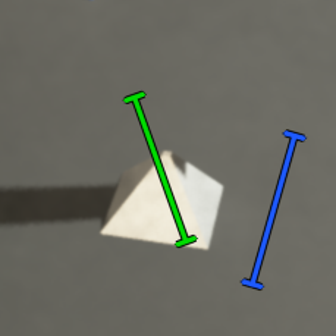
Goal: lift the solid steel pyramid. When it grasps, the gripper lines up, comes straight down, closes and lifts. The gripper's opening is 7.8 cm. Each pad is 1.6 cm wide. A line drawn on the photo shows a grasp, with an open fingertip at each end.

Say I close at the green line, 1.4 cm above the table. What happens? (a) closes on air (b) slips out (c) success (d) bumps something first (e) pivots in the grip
b
